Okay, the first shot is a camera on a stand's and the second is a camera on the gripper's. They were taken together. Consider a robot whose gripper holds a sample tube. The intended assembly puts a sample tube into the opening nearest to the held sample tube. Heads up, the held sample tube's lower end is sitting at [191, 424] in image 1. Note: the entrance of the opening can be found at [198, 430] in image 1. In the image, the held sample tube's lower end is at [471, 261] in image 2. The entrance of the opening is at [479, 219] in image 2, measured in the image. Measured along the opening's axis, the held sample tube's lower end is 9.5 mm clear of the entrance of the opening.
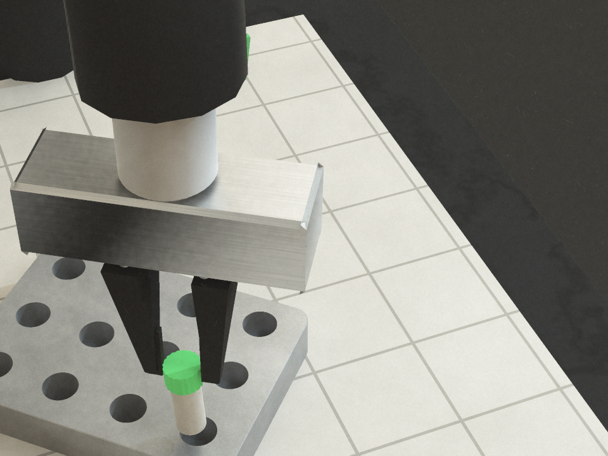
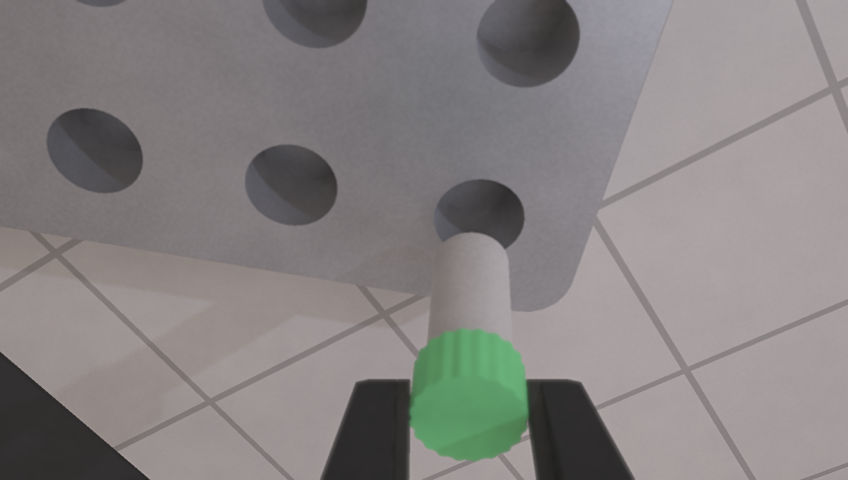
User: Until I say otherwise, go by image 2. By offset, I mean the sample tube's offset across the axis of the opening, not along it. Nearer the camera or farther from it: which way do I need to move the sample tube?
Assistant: Nearer the camera.
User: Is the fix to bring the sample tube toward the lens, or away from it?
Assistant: Toward the lens, 3.9 mm.
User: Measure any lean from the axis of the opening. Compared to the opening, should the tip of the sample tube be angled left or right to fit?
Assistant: Left.
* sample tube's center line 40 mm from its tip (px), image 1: [182, 369]
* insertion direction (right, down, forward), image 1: [0.00, 0.74, 0.67]
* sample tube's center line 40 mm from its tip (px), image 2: [468, 403]
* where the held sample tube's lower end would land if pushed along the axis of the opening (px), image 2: [469, 235]
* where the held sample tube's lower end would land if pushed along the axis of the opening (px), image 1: [192, 436]
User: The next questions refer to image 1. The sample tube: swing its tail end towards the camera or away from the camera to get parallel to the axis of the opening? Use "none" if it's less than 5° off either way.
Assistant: none
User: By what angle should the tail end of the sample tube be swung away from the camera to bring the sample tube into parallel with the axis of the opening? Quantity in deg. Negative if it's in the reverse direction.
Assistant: -1
